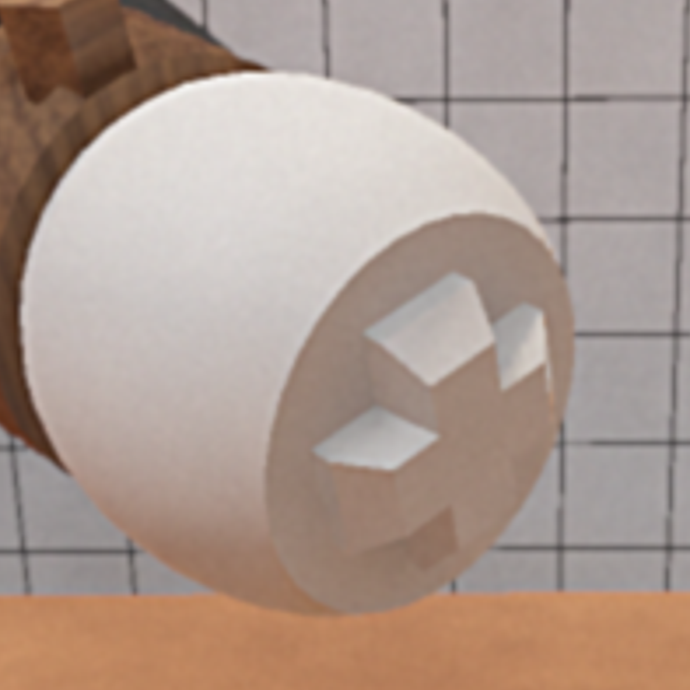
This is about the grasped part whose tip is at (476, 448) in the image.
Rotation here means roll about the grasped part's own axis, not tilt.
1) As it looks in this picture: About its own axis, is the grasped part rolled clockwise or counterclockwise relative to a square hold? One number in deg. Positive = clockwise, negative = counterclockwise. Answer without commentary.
-4.6
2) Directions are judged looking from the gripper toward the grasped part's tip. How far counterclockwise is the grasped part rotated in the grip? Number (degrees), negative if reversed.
-4.6
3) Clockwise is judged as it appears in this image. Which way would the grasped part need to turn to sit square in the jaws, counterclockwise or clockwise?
Clockwise
